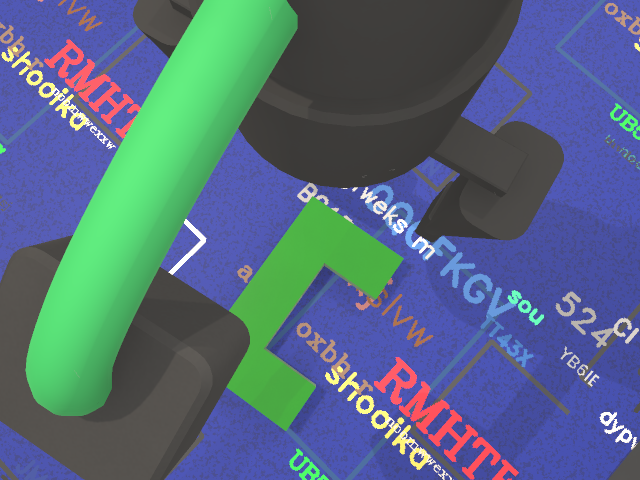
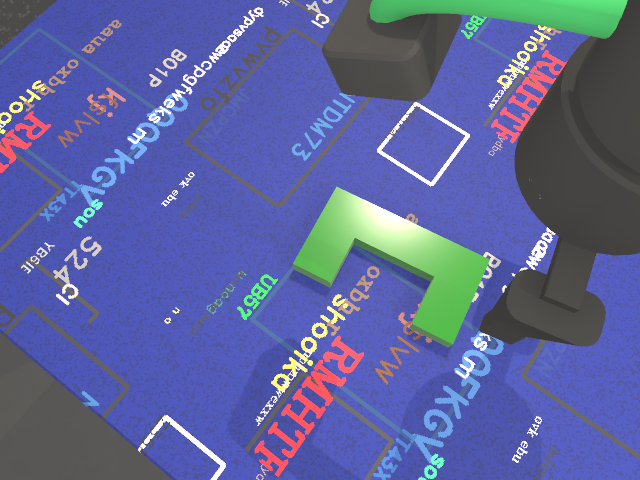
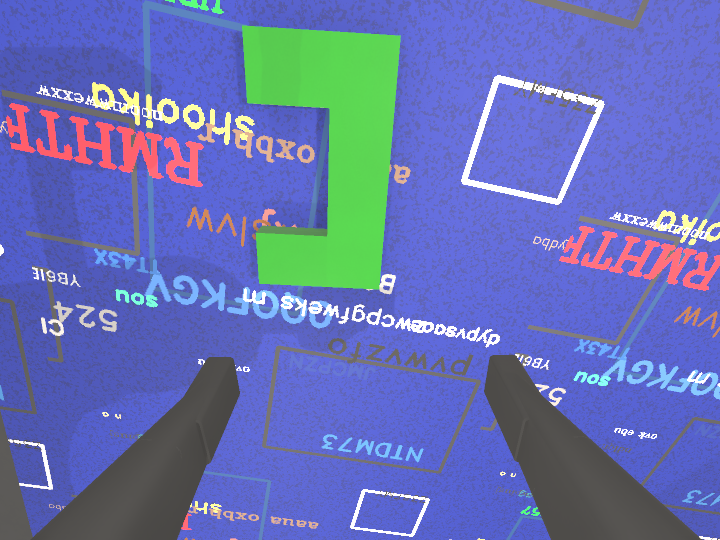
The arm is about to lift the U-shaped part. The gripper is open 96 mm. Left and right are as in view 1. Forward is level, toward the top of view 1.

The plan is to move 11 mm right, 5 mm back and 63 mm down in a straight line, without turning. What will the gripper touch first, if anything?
Nothing
